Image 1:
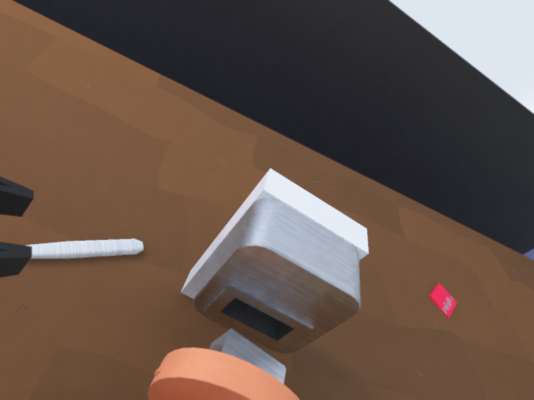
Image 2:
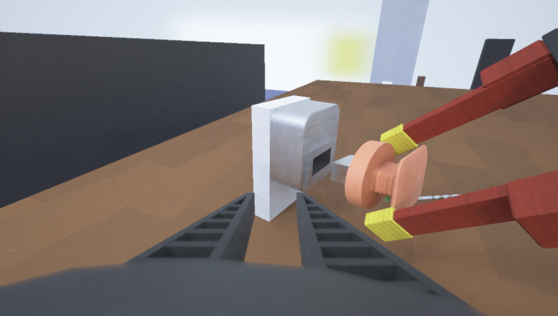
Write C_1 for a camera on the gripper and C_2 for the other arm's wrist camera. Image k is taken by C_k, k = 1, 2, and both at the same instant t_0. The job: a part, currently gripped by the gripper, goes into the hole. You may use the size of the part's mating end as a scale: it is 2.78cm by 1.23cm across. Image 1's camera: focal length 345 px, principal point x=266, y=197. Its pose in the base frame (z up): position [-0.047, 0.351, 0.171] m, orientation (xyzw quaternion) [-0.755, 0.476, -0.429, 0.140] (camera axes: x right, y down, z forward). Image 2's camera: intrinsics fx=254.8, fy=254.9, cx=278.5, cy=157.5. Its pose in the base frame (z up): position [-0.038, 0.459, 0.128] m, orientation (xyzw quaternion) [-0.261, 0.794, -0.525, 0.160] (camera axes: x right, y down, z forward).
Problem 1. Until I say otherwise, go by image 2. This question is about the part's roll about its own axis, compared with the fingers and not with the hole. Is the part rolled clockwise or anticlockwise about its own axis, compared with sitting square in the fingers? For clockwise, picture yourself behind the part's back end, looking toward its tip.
clockwise
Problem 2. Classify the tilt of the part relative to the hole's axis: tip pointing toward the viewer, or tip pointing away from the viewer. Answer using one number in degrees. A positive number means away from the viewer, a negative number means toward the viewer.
7
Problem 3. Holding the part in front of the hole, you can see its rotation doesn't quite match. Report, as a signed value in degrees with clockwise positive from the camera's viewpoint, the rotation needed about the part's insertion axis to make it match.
-6 degrees
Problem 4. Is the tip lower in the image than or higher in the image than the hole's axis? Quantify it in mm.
lower, 0.2 mm
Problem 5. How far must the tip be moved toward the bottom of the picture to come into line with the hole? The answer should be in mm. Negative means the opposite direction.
-0.2
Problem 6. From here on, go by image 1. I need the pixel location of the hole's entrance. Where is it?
x=257, y=320
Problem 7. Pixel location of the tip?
x=249, y=353
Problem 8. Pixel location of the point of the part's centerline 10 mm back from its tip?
x=242, y=377
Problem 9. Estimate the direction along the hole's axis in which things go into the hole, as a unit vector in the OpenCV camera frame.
[0.18, -0.60, 0.78]
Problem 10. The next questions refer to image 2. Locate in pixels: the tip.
x=340, y=166
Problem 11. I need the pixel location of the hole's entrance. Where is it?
x=322, y=161
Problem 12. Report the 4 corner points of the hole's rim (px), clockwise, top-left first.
x=313, y=158, x=331, y=147, x=329, y=163, x=311, y=176
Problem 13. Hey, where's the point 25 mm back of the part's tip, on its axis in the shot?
x=375, y=174
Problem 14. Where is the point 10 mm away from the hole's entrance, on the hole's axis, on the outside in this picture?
x=334, y=164
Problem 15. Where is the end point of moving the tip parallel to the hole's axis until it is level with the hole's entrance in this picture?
x=322, y=161
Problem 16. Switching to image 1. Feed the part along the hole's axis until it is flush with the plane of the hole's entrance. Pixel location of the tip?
x=256, y=320
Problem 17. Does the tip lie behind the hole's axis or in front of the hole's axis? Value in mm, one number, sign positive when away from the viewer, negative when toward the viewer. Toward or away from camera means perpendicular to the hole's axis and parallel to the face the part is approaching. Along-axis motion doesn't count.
0.2
